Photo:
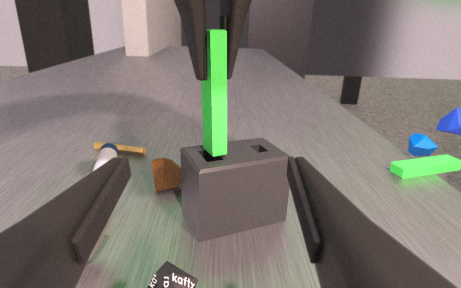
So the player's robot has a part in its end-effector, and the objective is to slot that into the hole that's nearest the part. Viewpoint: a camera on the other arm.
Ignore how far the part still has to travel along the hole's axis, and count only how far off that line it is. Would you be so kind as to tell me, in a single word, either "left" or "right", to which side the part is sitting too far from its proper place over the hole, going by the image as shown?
right
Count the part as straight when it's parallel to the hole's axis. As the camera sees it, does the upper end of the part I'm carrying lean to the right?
No
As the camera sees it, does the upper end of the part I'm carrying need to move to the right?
Yes
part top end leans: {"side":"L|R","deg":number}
{"side":"L","deg":2}
